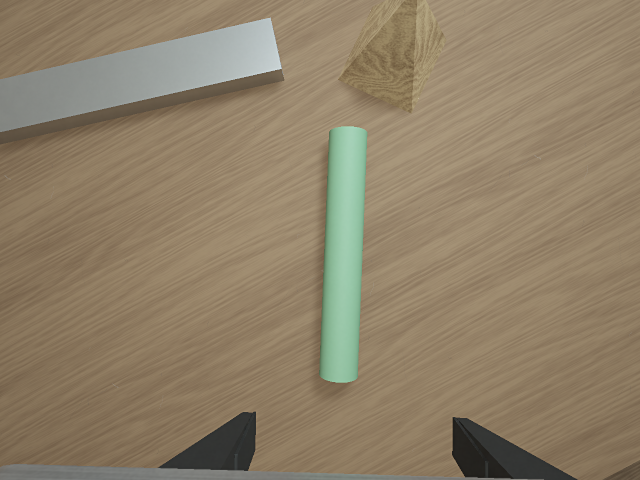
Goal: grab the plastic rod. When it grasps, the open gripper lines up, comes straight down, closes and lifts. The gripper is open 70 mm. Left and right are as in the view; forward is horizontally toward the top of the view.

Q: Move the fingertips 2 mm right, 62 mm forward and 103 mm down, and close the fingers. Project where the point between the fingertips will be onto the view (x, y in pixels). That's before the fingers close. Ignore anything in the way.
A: (345, 253)

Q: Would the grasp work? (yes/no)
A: no

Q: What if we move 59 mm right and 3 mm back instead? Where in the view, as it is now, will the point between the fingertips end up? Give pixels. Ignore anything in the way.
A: (520, 445)

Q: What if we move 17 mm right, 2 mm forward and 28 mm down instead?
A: (386, 395)

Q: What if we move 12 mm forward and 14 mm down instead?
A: (350, 383)
